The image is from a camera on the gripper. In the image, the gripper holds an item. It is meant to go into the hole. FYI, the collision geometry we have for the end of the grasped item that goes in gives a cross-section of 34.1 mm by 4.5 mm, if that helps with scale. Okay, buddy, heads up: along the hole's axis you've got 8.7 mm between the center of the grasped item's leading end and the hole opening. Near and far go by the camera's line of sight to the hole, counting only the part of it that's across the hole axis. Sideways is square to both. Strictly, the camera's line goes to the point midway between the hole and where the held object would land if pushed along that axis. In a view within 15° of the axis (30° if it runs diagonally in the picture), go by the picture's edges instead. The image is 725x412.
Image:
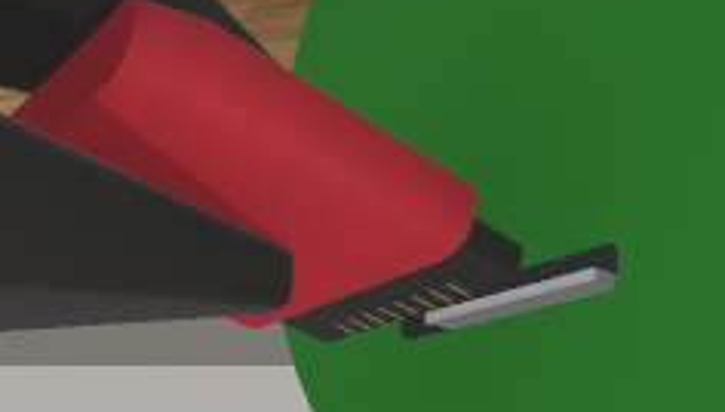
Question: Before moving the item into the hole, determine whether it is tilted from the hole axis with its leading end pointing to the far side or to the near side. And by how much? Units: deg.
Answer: 5° to the near side
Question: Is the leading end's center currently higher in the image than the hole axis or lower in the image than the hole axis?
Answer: Lower
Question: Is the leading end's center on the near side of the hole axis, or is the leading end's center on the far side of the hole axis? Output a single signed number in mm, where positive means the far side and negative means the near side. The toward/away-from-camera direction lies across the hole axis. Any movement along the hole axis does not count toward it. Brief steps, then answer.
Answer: Leading end at x=414, y=299, hole at x=497, y=296
Gap along the axis ≈ 8.7 mm
Pushed straight in, it lands at x=466, y=311
Its miss has a component of 26.4 px to the far side
Scale that way ≈ 5.67 px/mm
Offset = 26.4 / 5.67 = 4.7 mm
Final answer: 4.7
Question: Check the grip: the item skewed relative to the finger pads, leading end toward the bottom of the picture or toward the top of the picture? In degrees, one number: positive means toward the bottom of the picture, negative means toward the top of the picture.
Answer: 11
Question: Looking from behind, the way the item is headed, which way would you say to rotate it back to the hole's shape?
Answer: Clockwise.
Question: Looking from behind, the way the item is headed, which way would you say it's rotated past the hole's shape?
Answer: Counterclockwise.
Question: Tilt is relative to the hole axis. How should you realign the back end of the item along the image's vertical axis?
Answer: Tilt it down
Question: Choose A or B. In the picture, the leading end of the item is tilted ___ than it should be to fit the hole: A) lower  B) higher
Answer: A
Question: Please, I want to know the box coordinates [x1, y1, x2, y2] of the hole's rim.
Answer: [401, 240, 618, 341]
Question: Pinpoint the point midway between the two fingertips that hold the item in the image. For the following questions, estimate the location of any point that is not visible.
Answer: x=278, y=196
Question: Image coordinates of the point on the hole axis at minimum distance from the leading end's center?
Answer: x=446, y=283
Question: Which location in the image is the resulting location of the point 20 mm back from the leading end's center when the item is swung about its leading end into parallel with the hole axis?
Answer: x=279, y=266
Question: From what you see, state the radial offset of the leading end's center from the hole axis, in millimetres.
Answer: 5.3
